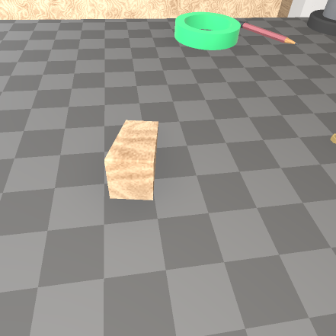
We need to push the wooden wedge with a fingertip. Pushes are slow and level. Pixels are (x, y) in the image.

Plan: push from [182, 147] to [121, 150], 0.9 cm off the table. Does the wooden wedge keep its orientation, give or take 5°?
No
